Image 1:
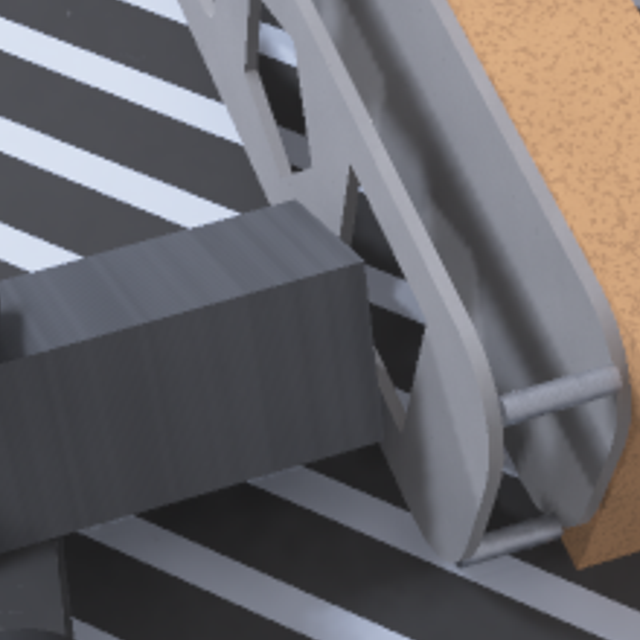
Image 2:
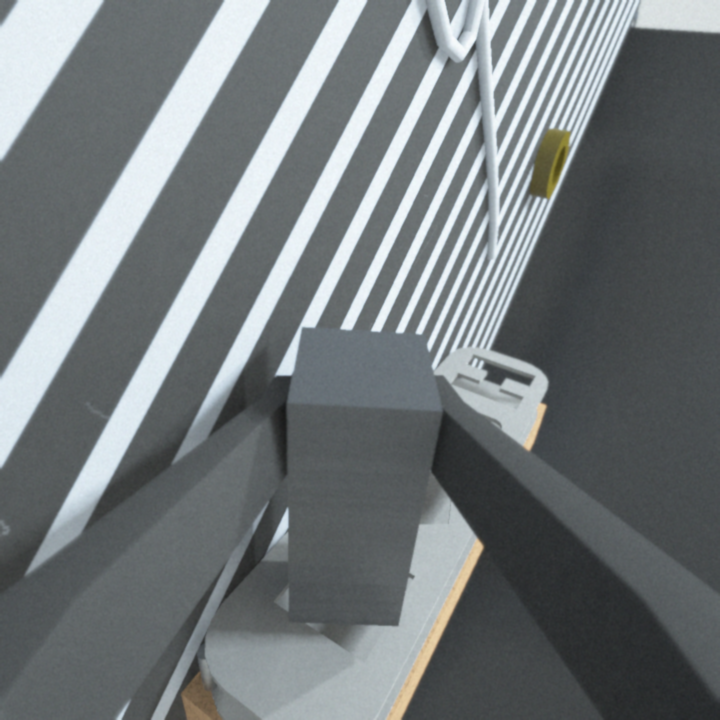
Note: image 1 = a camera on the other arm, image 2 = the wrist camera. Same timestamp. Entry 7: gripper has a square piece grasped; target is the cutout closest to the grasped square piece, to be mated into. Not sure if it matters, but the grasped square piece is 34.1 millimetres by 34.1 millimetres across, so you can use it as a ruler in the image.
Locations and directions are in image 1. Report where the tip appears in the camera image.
(339, 318)
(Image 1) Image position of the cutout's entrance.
(376, 302)
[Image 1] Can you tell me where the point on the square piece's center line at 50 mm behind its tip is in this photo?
(74, 393)
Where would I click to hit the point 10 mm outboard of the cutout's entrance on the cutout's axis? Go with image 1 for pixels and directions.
(324, 317)
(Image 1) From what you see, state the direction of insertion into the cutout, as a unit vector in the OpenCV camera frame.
[0.95, -0.29, 0.12]
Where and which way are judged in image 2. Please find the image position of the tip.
(344, 575)
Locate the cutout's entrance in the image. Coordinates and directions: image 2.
(346, 588)
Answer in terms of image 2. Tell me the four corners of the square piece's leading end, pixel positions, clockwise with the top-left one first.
(299, 531), (392, 535), (398, 626), (288, 622)
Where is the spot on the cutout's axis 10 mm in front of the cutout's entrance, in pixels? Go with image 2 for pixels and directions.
(348, 570)
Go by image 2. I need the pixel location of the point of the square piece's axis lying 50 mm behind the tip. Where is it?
(354, 467)
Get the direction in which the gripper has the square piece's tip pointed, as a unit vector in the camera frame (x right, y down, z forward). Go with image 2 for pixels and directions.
[-0.07, 0.84, 0.54]
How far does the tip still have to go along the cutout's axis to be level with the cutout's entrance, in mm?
7.1 mm
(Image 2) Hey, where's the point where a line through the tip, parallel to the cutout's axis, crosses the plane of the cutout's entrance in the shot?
(343, 587)
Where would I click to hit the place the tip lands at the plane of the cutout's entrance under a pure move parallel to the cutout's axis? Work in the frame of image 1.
(376, 307)
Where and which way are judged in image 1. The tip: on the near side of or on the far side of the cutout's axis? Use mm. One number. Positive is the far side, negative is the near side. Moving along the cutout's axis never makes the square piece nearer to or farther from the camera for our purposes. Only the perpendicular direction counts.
0.7
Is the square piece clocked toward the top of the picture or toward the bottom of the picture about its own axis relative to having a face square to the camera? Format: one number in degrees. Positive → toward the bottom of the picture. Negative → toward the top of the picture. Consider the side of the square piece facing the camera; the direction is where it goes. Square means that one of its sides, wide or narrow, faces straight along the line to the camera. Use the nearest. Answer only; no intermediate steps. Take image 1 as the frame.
26
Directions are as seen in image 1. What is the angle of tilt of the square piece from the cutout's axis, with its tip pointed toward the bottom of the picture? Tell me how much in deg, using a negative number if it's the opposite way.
0
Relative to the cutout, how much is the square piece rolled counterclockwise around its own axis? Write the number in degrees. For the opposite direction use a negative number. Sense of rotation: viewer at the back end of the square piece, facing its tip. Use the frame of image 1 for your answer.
31
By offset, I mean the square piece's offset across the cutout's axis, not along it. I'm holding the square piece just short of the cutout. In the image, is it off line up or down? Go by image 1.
down
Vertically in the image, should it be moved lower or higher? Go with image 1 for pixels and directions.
Higher
